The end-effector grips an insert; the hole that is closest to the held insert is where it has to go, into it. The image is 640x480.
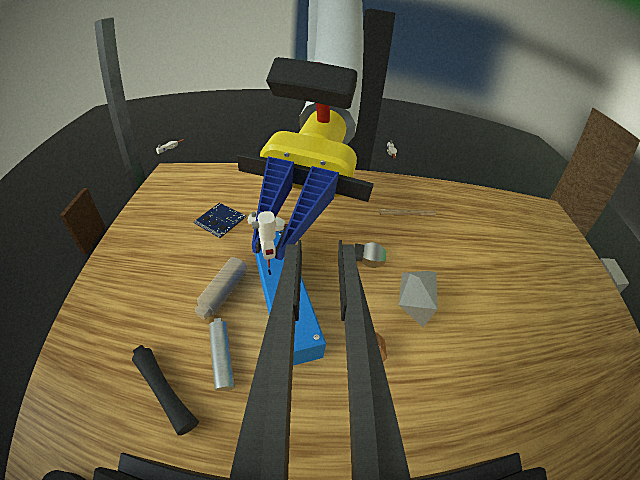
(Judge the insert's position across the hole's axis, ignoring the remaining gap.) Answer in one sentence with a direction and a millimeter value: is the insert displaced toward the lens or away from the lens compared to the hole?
It is displaced 2.4 mm toward the lens.
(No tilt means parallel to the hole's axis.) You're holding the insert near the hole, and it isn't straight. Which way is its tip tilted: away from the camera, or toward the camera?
away
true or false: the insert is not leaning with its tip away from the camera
false
